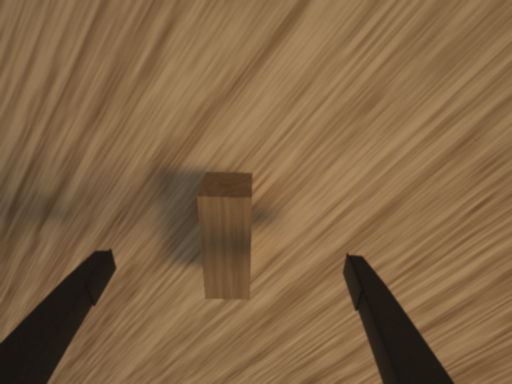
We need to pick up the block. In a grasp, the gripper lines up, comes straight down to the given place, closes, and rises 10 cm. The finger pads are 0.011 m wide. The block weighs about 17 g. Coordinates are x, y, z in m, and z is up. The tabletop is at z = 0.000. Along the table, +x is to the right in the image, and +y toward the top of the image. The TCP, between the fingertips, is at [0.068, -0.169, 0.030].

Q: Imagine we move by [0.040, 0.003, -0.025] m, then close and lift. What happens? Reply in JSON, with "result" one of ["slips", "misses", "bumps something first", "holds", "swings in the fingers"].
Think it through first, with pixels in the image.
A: Open fingertips: [218, 218] and [417, 222]
Their height above the table: 0.005 m
Way in: a finger hits the block at [213, 250].
Answer: {"result": "bumps something first"}

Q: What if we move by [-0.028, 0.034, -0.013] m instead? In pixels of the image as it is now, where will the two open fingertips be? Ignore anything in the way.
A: [37, 169] and [277, 174]
